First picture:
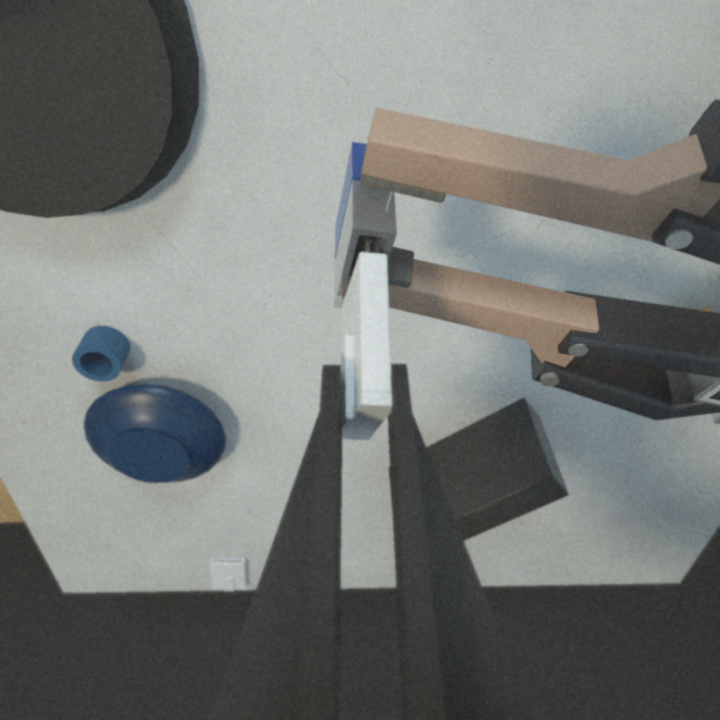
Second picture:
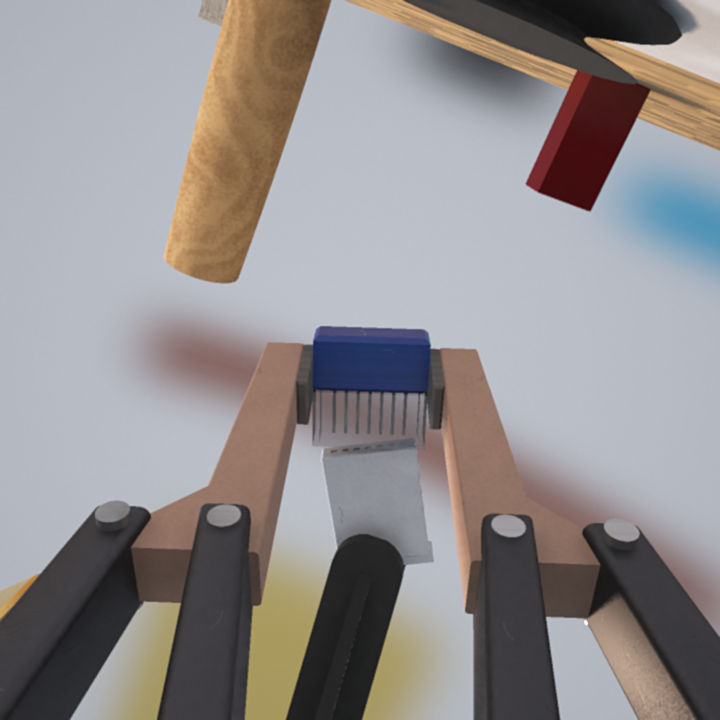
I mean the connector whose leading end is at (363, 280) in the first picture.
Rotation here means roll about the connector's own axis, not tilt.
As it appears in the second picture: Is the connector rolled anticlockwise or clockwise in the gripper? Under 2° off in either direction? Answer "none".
Anticlockwise

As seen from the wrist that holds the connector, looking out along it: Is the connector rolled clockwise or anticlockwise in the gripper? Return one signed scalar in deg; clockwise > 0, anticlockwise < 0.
10.7

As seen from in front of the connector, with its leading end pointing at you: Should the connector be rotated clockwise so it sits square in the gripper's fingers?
Yes

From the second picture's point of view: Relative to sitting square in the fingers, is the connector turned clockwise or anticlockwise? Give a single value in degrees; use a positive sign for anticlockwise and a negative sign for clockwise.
10.7
